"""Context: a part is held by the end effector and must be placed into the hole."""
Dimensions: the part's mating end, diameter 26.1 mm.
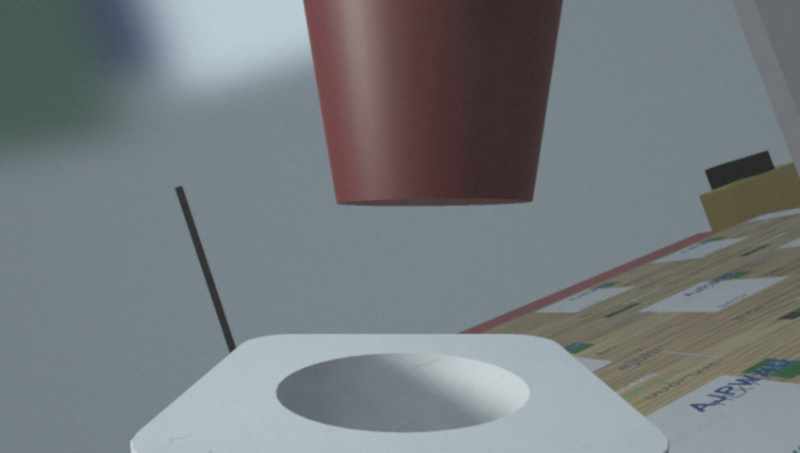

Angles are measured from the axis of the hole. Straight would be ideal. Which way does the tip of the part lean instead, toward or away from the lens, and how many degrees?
Toward the lens, 2°

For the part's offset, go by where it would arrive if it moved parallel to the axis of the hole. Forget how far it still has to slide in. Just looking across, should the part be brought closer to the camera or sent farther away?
farther away

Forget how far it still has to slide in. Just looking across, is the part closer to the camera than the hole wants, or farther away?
closer

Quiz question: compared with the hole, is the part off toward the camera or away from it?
Toward it

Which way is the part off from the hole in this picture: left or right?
right

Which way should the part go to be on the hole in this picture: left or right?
left
